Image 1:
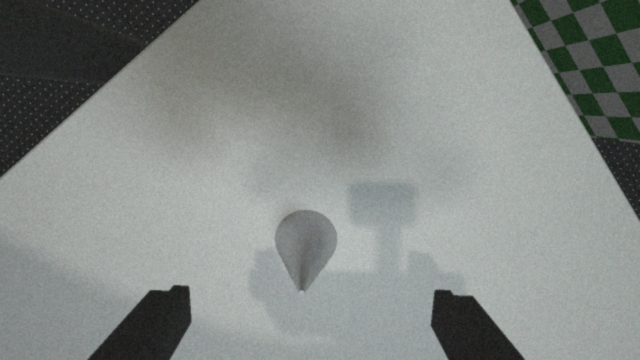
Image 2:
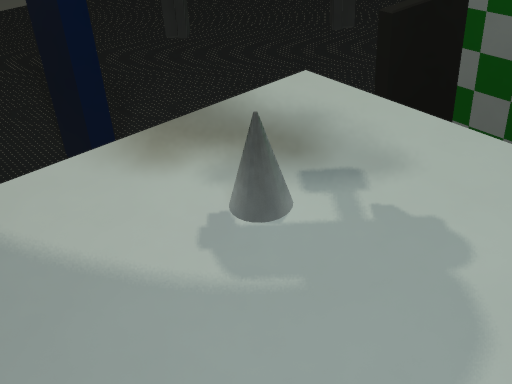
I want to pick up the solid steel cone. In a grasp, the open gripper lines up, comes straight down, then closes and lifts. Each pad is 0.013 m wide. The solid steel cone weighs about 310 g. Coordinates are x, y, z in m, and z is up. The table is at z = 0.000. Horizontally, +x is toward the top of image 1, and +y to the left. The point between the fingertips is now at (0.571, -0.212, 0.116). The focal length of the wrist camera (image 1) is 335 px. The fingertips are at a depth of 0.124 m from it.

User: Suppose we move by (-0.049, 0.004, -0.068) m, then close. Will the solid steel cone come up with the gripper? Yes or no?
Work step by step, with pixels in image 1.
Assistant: Open fingertips: (232, 311) and (380, 313)
Their height above the table: 0.048 m
Way in: clear.
Between the pads: nothing. They close 0.012 m to the side of it.
Answer: No

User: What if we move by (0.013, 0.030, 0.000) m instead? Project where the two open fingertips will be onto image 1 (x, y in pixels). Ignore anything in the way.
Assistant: (102, 271) and (350, 275)
